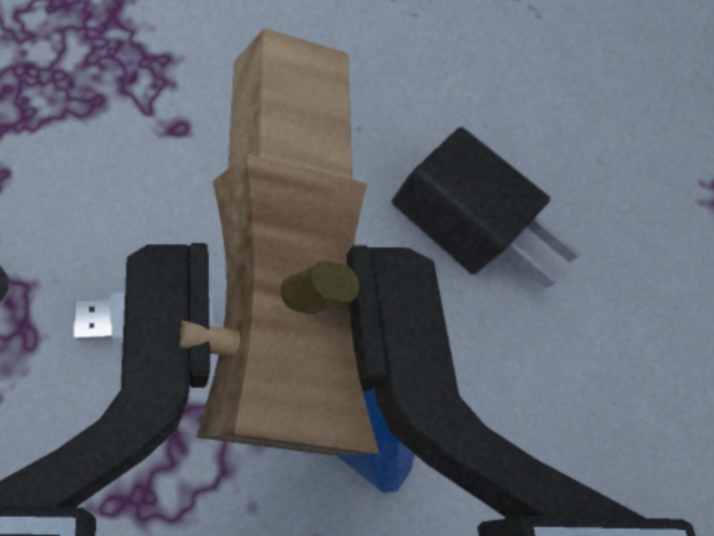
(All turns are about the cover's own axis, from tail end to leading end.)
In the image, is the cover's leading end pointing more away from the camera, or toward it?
away
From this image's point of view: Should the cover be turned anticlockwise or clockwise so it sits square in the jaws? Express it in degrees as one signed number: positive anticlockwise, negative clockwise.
20.7
